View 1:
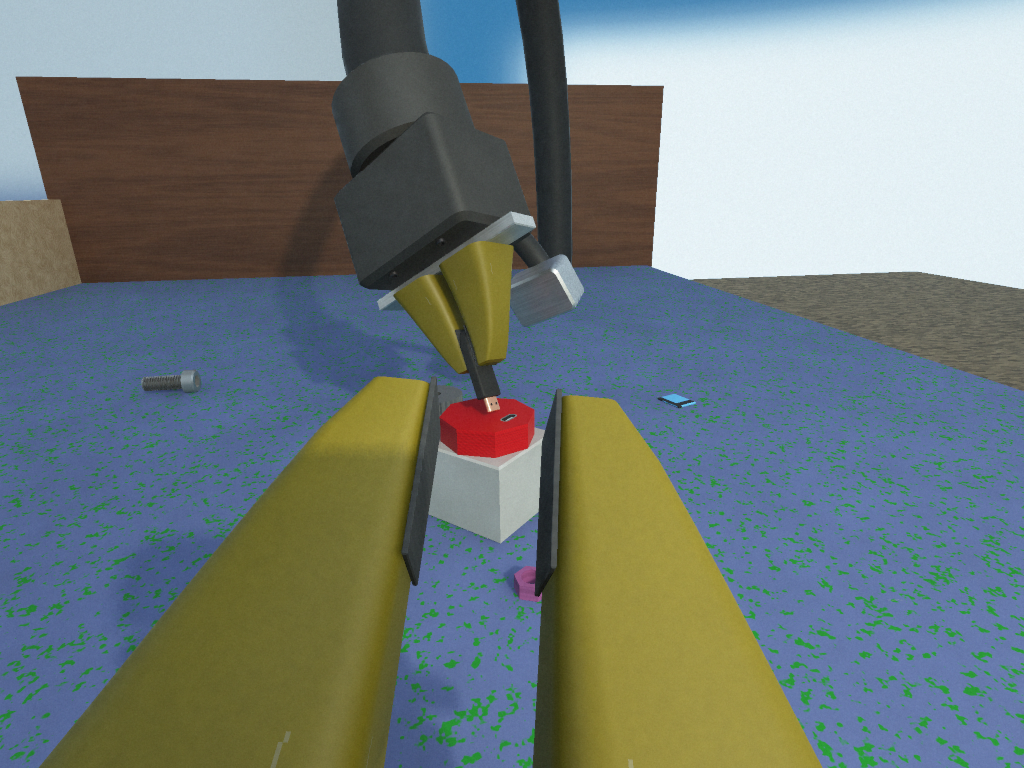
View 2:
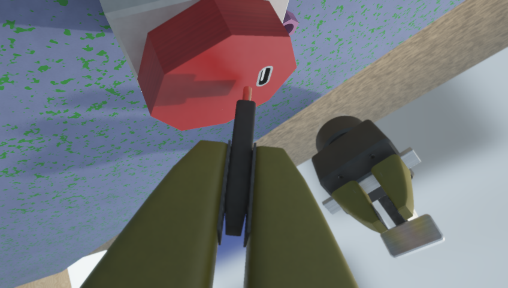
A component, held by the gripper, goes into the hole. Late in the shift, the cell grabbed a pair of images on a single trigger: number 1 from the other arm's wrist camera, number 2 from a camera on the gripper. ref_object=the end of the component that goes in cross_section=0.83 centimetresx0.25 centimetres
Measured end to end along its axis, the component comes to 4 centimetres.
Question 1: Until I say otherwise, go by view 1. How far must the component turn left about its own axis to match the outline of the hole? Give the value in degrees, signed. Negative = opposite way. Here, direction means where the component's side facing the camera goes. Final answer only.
0
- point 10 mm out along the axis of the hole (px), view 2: [278, 104]
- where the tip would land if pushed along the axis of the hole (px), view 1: [494, 416]
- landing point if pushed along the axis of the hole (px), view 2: [243, 87]
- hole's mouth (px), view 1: [508, 417]
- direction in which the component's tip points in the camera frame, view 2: [0.07, -0.85, 0.52]
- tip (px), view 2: [247, 94]
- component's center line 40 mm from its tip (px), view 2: [233, 229]
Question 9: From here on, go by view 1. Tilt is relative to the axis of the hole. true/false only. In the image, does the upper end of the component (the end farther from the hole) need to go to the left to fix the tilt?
false
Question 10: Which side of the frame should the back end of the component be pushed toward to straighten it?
Right
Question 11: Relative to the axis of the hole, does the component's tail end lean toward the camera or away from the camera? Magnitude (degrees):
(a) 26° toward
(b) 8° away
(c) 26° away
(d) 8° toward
c
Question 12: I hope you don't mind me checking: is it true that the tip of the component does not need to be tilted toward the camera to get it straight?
Yes
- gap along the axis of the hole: 0.0027 m
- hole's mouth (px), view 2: [264, 76]
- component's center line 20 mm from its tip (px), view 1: [481, 371]
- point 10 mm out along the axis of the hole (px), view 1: [508, 397]
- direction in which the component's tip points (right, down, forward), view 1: [0.31, 0.94, -0.12]
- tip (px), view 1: [494, 411]
